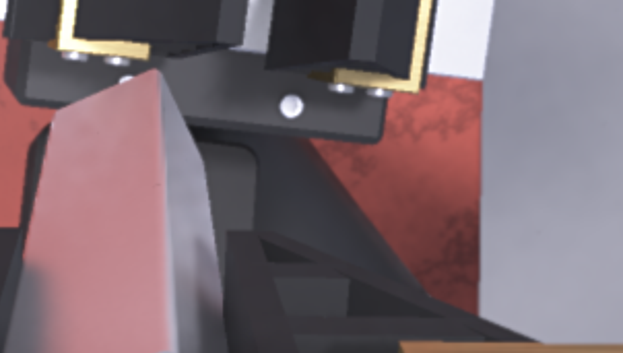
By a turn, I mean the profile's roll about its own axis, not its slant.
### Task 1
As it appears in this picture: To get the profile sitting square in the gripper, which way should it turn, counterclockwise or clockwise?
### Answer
Clockwise

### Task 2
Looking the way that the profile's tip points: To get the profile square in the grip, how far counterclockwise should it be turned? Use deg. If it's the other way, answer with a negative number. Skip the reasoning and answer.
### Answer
-25

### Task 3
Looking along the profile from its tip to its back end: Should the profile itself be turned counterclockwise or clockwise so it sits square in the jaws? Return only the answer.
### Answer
Counterclockwise
